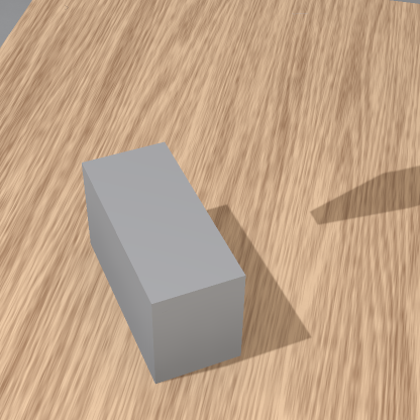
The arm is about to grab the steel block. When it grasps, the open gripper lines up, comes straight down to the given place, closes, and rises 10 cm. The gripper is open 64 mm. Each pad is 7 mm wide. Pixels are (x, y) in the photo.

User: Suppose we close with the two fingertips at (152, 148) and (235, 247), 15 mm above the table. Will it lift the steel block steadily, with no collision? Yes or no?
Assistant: No
